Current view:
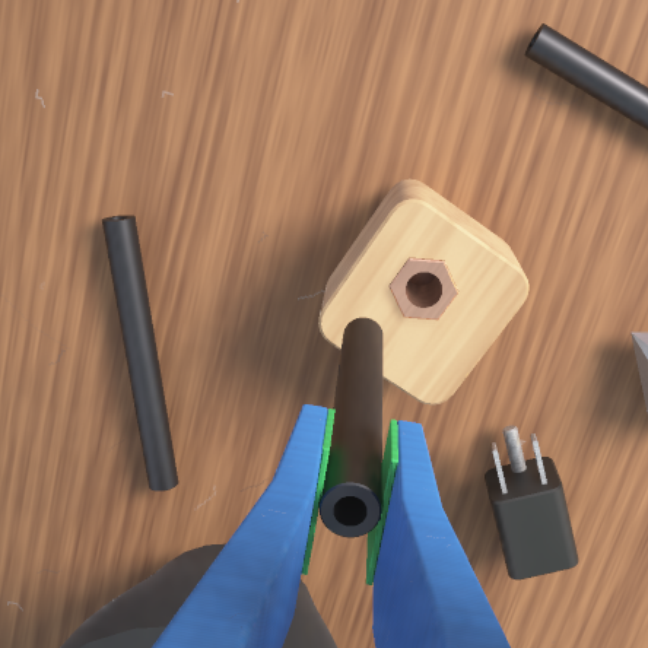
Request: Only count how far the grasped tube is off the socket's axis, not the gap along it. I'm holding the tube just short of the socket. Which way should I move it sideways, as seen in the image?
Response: Right.

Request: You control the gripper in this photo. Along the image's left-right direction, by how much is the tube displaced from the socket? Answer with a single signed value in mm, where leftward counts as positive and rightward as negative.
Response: +16 mm

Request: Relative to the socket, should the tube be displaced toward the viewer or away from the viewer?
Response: Toward the viewer

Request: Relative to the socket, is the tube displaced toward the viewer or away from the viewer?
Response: Away from the viewer

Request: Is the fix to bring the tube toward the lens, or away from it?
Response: Toward the lens, 3 mm.
